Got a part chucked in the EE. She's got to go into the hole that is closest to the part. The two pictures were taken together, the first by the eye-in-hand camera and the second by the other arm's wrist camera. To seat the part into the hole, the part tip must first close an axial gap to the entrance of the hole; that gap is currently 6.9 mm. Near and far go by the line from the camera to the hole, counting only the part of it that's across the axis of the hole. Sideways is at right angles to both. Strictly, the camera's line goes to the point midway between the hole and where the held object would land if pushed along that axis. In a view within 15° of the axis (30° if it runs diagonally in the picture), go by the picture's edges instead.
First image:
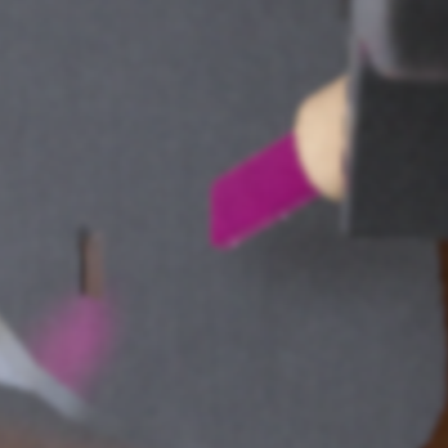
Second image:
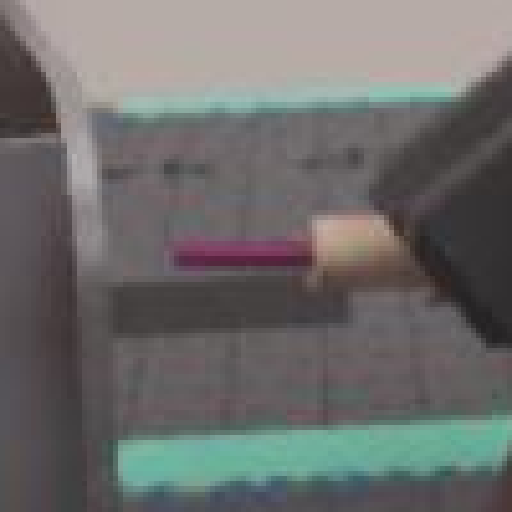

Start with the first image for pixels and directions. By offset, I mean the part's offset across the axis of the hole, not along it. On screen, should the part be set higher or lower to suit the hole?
higher
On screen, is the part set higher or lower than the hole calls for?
lower
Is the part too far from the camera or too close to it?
Too far from the camera, by 5 mm.
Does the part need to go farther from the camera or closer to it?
Closer to the camera, by 5 mm.
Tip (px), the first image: (218, 216)
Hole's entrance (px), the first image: (91, 261)
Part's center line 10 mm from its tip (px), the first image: (316, 156)
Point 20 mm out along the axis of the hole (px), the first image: (261, 114)
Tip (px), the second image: (171, 255)
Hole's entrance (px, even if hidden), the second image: (84, 198)
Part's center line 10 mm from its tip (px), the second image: (293, 254)
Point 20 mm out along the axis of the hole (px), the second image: (329, 174)
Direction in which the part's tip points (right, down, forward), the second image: [-0.97, -0.02, -0.24]
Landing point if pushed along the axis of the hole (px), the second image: (86, 264)
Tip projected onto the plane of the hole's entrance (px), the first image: (162, 262)
